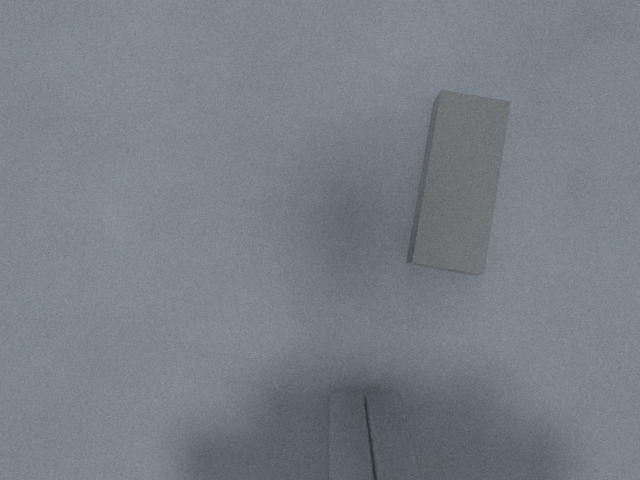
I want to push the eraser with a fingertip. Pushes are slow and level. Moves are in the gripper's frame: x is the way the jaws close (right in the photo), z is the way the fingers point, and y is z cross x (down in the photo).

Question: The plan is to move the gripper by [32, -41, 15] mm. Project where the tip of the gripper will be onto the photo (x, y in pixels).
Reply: [471, 250]

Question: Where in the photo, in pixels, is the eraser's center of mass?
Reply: [457, 184]

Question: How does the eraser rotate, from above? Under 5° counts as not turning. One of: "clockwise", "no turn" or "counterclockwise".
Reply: counterclockwise
